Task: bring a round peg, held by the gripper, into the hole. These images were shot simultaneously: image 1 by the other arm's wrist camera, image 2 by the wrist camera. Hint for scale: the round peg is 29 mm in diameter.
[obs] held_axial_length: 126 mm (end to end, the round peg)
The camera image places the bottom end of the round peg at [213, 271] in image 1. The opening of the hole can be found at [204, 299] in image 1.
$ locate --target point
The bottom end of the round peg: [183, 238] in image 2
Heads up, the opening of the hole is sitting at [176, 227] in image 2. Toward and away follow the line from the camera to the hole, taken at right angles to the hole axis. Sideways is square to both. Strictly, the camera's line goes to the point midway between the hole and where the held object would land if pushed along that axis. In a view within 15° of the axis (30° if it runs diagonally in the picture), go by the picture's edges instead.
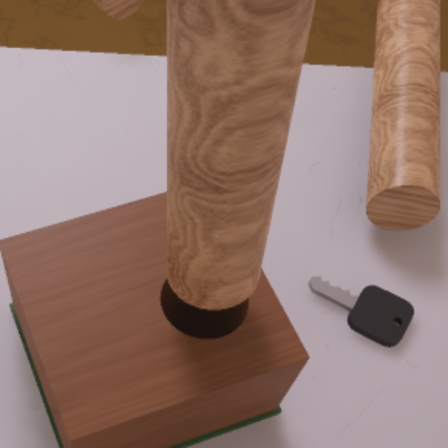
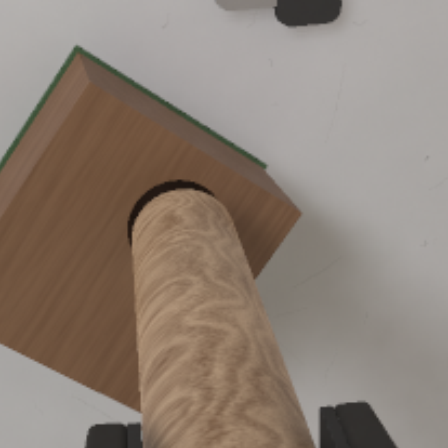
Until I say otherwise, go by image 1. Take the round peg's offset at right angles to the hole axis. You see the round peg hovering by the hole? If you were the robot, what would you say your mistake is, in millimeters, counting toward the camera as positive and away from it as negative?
-2 mm
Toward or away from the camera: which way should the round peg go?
Toward the camera
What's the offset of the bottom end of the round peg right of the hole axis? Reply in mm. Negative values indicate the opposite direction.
0
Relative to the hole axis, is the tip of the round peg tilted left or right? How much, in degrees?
6 degrees right
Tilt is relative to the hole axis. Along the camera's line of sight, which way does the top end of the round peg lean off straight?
Away from the camera
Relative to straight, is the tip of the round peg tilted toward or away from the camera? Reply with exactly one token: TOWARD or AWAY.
TOWARD
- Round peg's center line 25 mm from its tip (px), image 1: [218, 217]
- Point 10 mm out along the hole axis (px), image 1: [208, 283]
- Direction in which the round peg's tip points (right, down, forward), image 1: [0.06, 0.48, 0.88]
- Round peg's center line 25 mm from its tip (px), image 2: [191, 276]
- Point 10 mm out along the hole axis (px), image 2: [183, 240]
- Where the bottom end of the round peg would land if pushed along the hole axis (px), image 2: [174, 219]
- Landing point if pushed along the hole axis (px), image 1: [206, 294]
